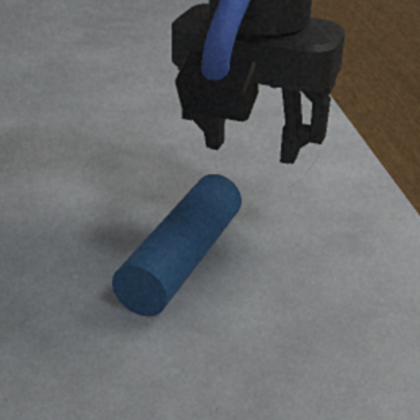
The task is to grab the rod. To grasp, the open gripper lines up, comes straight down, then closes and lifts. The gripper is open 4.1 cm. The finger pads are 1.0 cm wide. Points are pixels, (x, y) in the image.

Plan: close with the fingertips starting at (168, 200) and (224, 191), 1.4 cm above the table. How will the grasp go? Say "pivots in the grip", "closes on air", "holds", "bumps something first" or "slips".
slips
